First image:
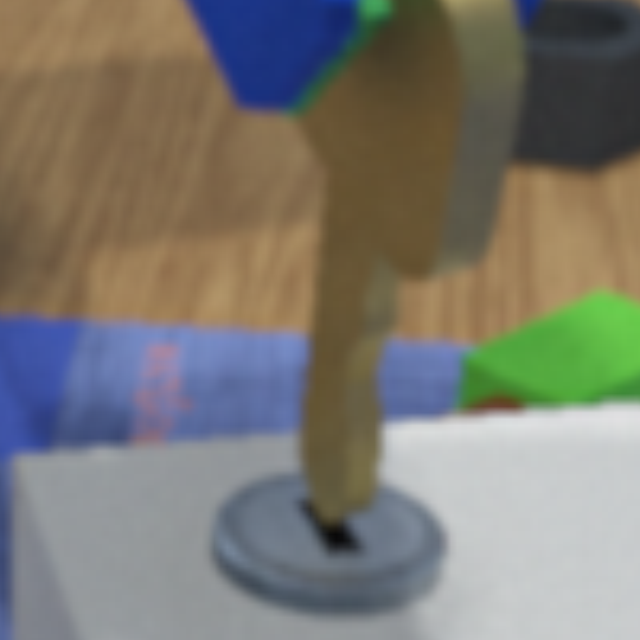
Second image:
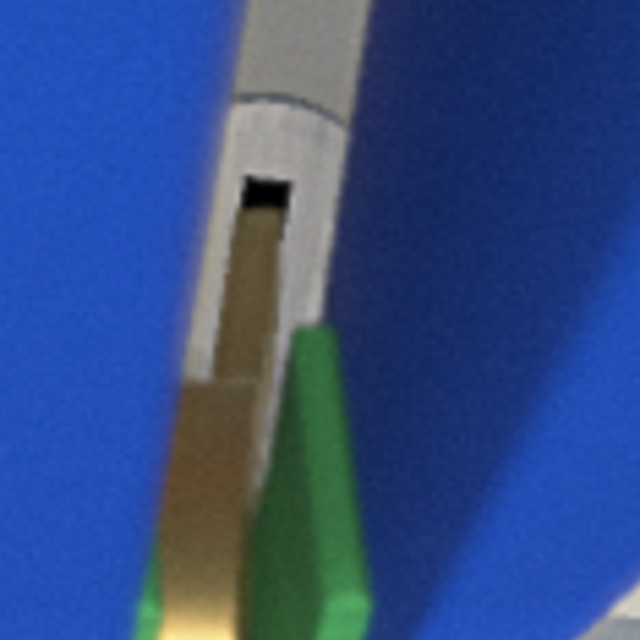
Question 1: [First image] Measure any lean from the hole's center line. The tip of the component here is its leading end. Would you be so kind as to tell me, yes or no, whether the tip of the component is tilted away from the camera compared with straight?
Yes
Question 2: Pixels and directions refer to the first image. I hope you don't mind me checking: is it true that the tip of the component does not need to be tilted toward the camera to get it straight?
No
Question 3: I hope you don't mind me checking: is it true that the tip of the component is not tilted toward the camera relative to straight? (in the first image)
Yes
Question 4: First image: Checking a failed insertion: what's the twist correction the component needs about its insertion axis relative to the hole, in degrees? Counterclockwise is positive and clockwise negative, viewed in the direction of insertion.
-9°
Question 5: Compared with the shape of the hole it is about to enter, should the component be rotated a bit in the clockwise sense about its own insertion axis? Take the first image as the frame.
Yes
